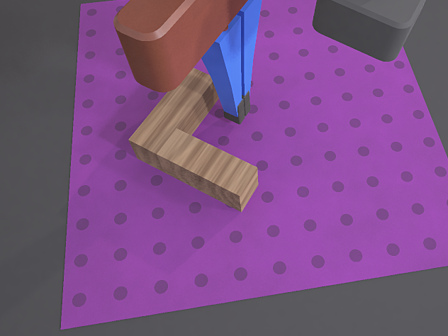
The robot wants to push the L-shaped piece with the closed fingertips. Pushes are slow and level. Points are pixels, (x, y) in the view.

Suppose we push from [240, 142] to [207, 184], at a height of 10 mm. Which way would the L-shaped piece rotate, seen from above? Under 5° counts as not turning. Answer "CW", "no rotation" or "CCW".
CW
